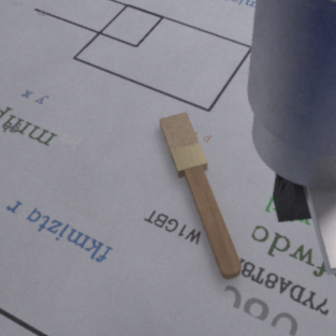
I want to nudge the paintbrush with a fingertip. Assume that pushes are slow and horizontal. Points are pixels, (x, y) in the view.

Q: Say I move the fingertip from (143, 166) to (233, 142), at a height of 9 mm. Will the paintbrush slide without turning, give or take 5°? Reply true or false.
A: false
